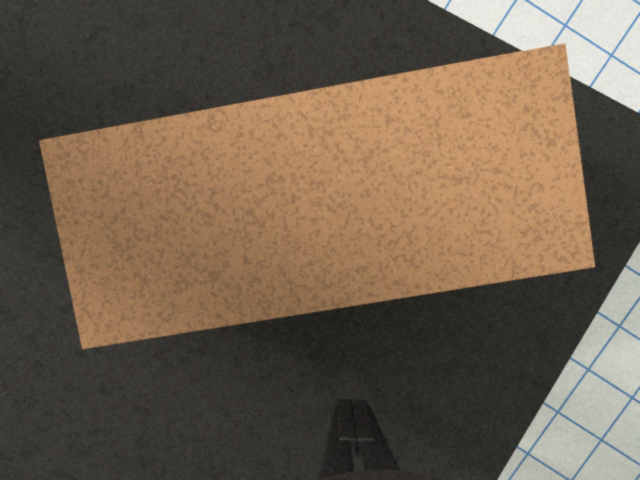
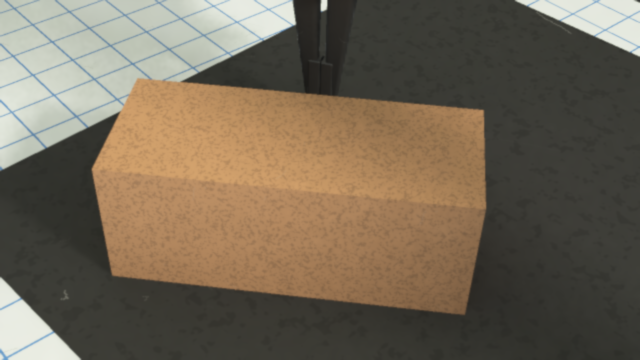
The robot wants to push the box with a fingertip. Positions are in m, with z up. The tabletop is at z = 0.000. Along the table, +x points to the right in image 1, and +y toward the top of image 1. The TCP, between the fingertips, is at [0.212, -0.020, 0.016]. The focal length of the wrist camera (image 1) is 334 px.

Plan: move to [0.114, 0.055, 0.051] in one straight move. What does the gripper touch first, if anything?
The box

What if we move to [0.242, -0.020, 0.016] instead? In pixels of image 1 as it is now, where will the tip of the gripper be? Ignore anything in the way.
[426, 408]
